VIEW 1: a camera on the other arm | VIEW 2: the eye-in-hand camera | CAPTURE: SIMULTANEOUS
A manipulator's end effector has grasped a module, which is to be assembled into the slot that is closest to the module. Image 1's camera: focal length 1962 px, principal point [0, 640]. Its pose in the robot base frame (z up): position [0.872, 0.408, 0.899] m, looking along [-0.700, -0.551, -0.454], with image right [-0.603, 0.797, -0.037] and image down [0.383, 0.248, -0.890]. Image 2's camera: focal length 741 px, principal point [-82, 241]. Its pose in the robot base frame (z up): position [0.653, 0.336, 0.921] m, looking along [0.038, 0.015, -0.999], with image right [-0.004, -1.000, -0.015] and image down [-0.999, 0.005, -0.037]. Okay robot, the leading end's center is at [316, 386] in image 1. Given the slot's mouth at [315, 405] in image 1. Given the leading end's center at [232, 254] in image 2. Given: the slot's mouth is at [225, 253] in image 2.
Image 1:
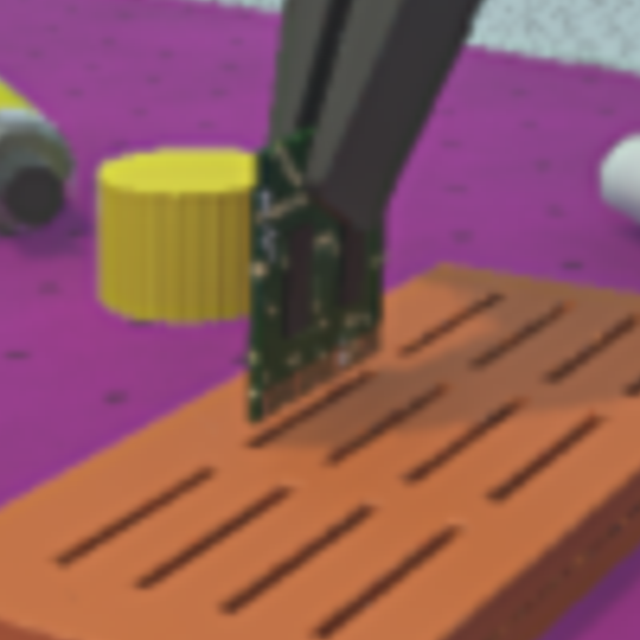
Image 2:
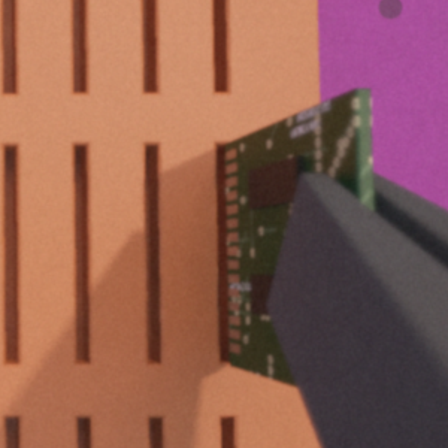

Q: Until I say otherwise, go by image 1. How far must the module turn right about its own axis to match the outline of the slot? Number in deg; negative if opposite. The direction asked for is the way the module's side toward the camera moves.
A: 0

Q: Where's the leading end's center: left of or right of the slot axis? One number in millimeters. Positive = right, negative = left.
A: 0
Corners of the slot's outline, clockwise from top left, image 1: [242, 444], [368, 368], [381, 370], [256, 447]
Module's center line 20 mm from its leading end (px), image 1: [322, 235]
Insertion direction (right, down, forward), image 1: [0.04, 0.89, 0.45]
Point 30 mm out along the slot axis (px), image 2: [333, 247]
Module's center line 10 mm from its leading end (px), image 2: [262, 252]
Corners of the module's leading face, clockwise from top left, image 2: [224, 143], [235, 143], [240, 366], [229, 366]
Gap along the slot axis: 3 mm
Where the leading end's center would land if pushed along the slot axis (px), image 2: [225, 254]
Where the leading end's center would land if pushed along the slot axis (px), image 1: [315, 405]
